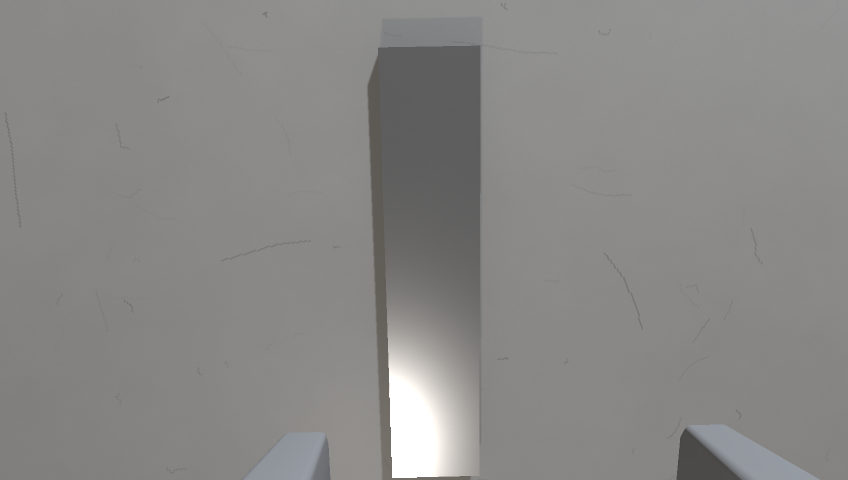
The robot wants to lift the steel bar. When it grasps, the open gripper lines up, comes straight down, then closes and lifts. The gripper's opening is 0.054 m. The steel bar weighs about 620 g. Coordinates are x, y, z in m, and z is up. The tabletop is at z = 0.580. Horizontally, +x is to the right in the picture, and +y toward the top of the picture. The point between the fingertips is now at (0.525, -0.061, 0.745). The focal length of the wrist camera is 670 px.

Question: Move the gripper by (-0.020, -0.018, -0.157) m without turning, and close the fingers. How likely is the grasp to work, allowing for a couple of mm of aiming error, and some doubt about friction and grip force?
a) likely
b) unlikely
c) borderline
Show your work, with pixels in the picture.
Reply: Open fingertips: (330, 279) and (469, 277)
Their height above the table: 0.008 m
Way in: a finger hits the steel bar at (472, 297).
Answer: b
